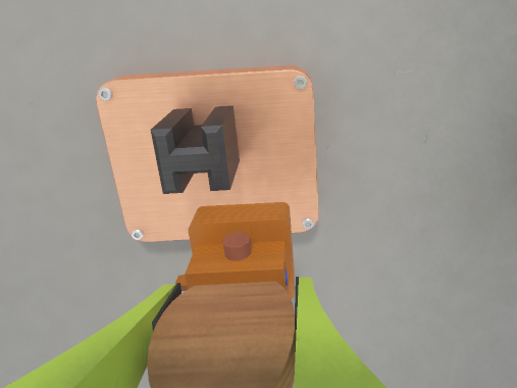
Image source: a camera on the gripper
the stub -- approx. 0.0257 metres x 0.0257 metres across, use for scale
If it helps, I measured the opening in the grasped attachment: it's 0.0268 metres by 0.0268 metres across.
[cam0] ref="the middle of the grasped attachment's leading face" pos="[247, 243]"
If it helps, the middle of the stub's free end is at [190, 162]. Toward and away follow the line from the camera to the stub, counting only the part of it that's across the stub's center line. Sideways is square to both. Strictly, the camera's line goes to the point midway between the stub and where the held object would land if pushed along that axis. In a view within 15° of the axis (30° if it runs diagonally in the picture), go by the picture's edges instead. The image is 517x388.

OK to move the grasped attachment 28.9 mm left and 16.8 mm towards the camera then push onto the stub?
Yes. It's already straight, so go ahead.

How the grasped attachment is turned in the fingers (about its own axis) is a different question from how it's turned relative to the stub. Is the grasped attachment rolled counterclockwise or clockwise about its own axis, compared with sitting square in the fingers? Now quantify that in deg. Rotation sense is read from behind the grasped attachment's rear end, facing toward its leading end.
0°

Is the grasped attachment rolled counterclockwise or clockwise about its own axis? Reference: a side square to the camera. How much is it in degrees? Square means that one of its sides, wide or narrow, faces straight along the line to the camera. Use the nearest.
counterclockwise, 15°

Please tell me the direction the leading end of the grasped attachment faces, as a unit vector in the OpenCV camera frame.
[-0.01, -0.36, 0.93]

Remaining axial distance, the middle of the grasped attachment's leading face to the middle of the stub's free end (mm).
12.5 mm

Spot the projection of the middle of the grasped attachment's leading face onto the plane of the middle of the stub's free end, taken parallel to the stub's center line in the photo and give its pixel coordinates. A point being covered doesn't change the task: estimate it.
[250, 224]

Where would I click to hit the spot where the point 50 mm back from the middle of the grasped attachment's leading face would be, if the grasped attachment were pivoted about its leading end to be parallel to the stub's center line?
[226, 364]
